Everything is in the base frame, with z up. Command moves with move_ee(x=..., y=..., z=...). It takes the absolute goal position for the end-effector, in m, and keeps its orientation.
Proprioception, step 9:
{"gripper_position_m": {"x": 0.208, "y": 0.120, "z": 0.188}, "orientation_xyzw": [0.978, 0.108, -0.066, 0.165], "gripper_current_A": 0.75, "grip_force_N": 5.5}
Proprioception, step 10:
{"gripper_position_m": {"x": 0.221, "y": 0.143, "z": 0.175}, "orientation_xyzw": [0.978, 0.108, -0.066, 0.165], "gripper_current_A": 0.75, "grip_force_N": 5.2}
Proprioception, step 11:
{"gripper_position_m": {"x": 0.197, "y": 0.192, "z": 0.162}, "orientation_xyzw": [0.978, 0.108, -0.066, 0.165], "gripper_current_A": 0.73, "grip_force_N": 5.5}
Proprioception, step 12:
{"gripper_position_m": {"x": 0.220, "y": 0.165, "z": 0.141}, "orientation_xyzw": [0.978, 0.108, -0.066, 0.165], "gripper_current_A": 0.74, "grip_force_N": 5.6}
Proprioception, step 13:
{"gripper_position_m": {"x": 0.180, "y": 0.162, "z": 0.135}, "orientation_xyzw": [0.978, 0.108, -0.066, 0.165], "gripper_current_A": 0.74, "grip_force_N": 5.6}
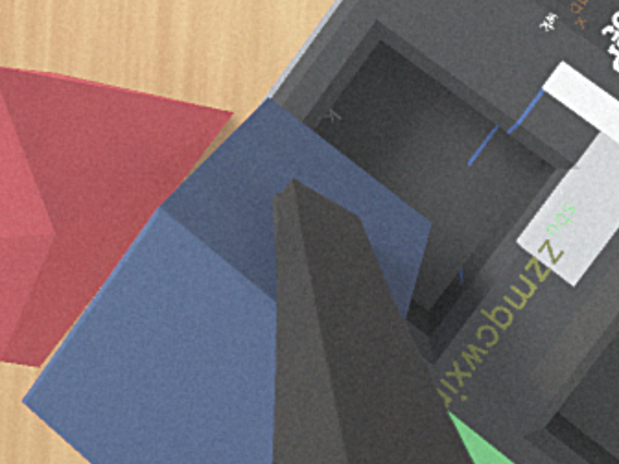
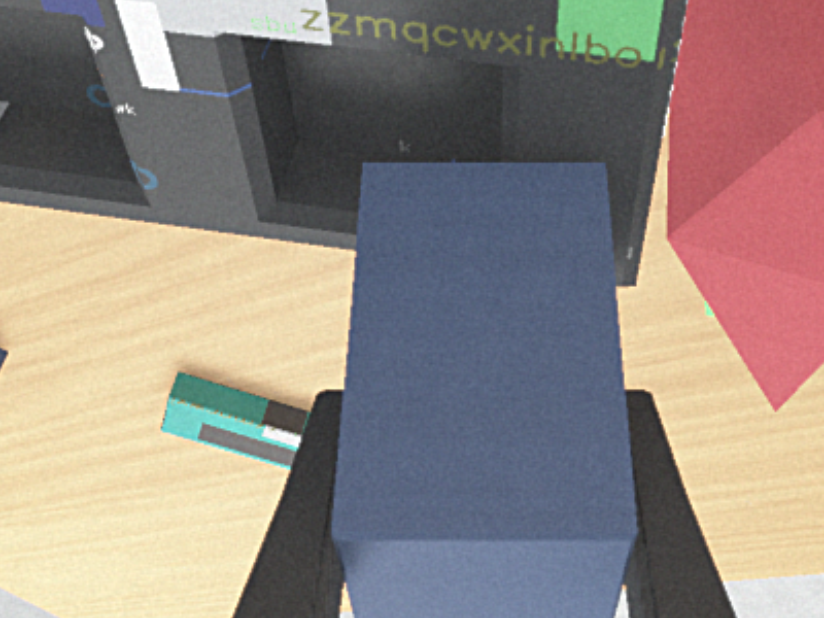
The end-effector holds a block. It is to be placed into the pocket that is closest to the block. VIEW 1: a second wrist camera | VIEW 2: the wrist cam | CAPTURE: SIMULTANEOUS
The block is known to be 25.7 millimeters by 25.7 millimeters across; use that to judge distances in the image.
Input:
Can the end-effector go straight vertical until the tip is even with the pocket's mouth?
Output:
move_ee(x=0.180, y=0.162, z=0.133)

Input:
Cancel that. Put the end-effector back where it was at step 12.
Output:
move_ee(x=0.220, y=0.165, z=0.141)

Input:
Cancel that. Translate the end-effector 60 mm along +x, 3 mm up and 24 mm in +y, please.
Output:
move_ee(x=0.240, y=0.186, z=0.138)
